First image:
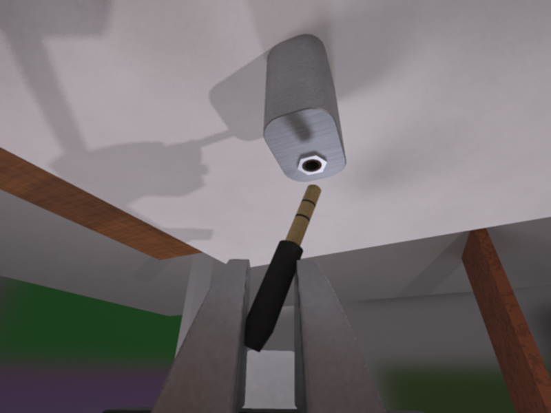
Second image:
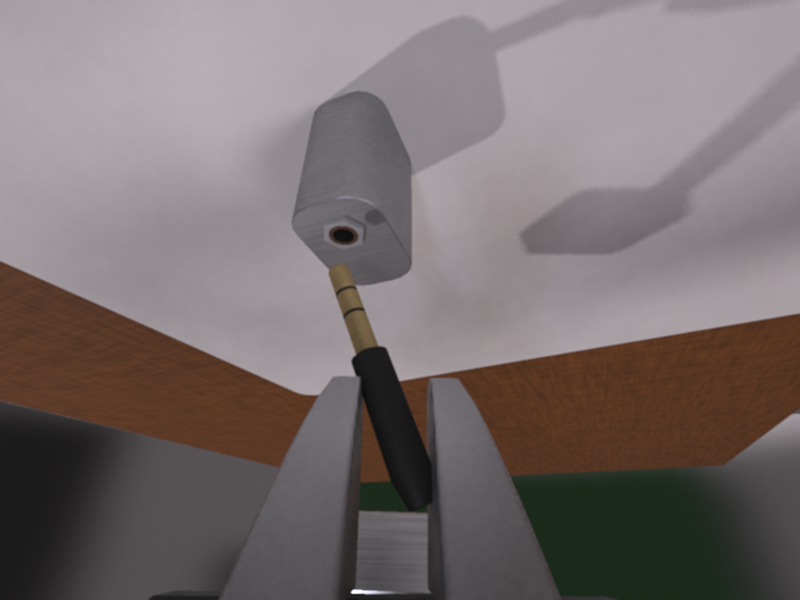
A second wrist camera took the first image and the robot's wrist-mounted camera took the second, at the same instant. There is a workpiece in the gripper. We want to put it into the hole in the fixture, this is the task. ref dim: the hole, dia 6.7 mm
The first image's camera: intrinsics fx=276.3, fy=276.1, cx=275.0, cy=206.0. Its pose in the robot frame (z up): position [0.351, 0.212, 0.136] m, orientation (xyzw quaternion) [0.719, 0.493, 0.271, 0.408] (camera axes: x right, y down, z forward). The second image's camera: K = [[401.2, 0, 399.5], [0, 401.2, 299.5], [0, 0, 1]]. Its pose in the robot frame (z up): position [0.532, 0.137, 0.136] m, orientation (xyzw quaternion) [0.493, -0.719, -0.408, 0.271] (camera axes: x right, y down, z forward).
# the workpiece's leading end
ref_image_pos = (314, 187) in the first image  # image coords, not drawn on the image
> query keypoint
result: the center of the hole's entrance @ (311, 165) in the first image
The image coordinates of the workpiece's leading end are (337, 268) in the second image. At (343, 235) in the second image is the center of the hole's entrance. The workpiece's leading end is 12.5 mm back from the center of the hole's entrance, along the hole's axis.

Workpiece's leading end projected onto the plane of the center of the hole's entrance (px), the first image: (313, 165)
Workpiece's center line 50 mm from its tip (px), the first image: (271, 296)
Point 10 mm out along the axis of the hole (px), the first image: (313, 183)
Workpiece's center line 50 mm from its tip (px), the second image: (395, 429)
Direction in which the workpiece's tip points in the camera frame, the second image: [-0.35, -0.80, 0.49]
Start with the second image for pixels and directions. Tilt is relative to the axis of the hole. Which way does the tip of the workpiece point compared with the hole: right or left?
Left
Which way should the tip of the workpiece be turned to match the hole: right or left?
Right
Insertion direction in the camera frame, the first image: [0.01, -0.85, 0.52]
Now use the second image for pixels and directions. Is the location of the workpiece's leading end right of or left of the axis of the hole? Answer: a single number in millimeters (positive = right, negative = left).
-1
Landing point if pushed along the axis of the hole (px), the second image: (341, 236)
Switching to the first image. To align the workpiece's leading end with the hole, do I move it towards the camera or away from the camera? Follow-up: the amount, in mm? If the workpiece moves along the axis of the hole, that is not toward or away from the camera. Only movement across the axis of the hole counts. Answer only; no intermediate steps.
0 mm
